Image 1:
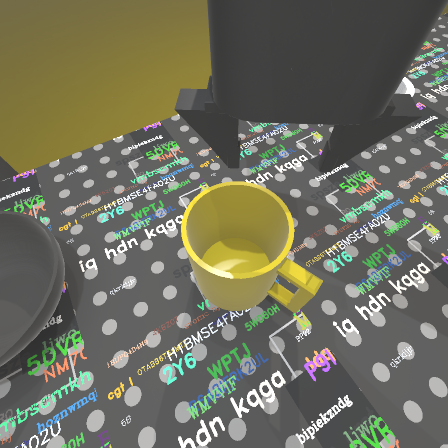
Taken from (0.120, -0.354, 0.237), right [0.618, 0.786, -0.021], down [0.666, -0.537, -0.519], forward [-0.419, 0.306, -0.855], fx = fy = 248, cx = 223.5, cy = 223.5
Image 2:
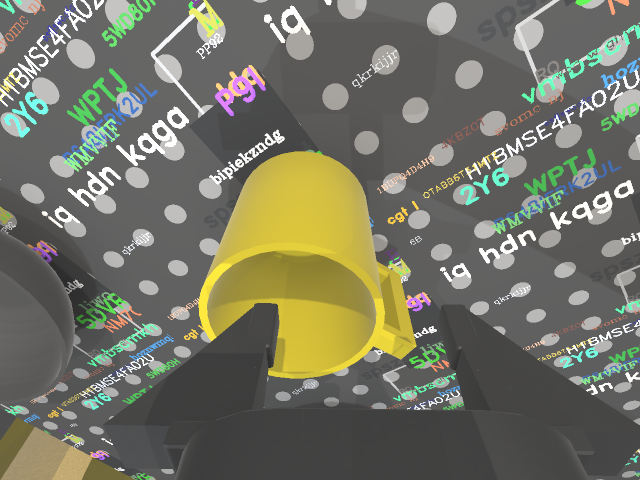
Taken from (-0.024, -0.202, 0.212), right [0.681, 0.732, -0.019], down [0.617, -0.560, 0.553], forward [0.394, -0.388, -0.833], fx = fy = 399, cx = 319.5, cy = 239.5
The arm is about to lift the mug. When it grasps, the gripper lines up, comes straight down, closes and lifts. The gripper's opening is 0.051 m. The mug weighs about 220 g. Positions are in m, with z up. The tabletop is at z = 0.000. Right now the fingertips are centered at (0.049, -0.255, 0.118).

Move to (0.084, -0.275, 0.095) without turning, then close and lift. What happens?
The fingers miss it, and close on air.
